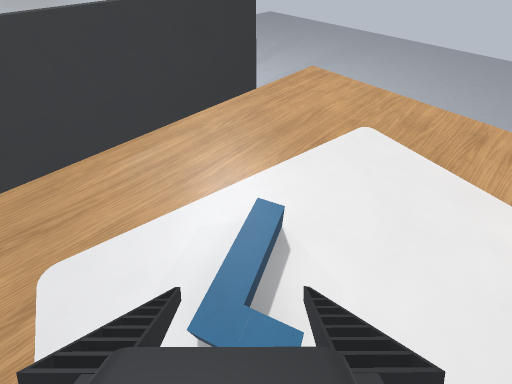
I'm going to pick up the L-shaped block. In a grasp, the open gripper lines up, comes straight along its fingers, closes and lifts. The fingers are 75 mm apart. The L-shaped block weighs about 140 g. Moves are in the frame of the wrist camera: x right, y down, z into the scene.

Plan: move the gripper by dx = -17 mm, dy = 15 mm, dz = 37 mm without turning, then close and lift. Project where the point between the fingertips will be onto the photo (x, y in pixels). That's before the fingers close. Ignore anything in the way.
(223, 291)

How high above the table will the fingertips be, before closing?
19 mm

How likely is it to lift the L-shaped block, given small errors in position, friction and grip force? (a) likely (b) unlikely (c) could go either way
b

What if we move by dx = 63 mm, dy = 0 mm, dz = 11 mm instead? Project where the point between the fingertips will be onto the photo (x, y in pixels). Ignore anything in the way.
(338, 286)

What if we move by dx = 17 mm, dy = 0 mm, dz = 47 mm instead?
(266, 267)

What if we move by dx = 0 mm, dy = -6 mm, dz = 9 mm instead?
(242, 278)

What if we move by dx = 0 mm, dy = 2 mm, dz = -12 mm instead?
(240, 307)

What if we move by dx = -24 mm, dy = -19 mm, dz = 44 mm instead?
(215, 245)

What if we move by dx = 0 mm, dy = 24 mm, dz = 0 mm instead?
(242, 332)

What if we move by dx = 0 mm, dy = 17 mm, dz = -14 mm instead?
(240, 336)

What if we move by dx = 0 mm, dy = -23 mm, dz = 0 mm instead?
(242, 255)
